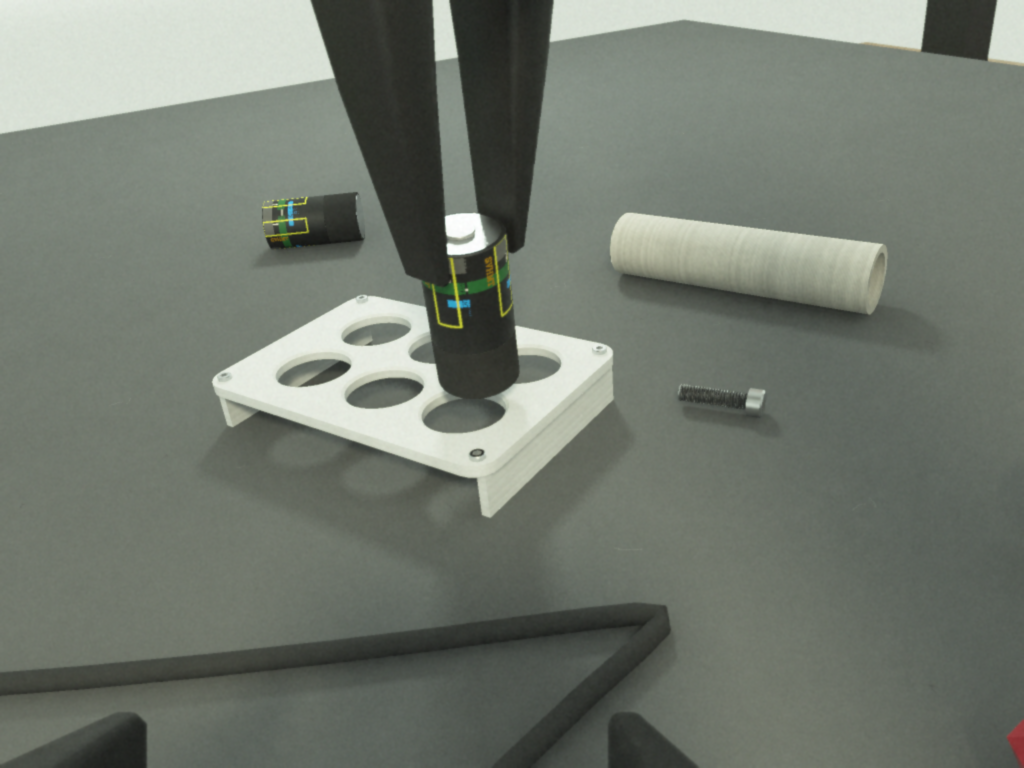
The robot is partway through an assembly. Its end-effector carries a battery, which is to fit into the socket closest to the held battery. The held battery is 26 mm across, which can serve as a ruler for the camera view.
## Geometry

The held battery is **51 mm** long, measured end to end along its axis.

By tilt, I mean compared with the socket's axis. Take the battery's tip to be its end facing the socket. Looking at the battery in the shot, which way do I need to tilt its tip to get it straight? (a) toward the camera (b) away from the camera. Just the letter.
a
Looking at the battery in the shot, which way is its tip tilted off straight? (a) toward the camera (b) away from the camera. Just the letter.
b
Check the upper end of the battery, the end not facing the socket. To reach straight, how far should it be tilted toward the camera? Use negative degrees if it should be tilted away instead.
-9°
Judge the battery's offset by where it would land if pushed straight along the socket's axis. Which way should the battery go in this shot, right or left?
It should go left.
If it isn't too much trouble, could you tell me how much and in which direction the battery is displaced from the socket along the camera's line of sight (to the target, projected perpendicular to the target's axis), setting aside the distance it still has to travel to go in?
6.5 mm away from the camera
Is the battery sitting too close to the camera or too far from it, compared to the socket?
Too far
